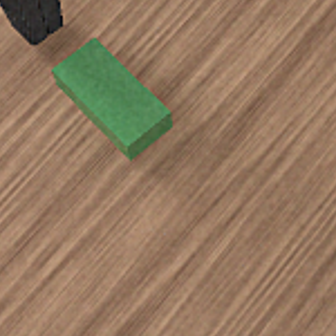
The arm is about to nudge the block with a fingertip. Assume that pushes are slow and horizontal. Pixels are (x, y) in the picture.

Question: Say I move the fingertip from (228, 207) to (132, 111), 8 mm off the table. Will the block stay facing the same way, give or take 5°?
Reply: Yes
